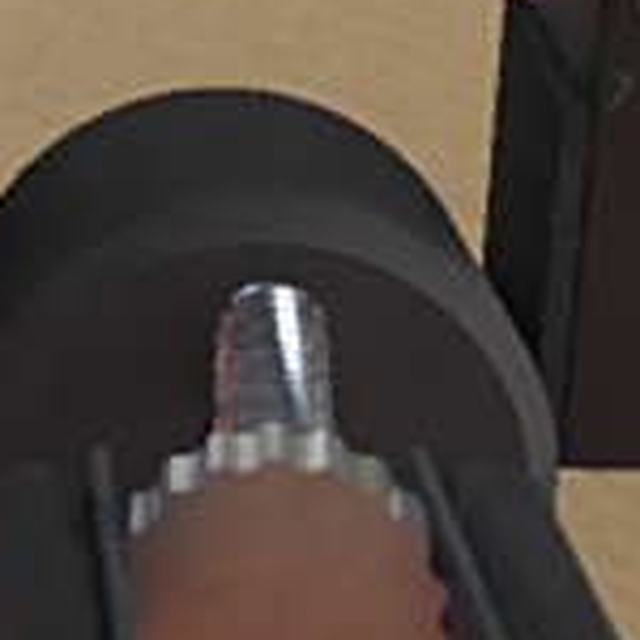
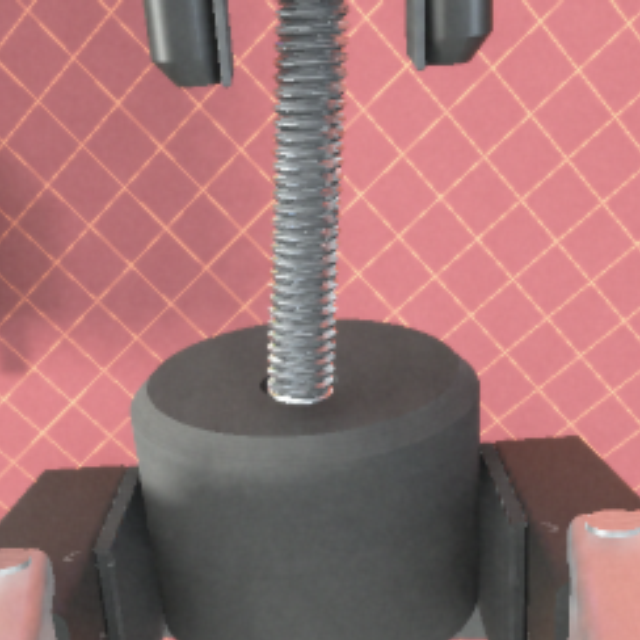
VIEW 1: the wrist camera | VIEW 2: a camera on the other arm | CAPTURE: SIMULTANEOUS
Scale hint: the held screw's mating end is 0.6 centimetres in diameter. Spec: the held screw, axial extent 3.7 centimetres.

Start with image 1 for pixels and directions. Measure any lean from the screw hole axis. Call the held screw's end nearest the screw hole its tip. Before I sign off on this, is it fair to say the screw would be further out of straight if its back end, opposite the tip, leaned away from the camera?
No
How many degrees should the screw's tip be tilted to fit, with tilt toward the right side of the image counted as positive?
-6°
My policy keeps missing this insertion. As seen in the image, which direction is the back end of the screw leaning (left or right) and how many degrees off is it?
Left, 6 degrees
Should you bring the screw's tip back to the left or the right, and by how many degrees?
The left, 6°
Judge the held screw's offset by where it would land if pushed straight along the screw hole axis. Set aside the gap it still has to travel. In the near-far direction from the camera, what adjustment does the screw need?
Move it farther from the camera.
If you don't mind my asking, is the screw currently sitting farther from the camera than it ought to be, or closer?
closer
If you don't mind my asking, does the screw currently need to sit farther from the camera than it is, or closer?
farther
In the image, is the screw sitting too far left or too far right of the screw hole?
Right
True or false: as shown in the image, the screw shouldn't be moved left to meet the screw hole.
False
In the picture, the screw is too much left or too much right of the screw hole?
Too much right
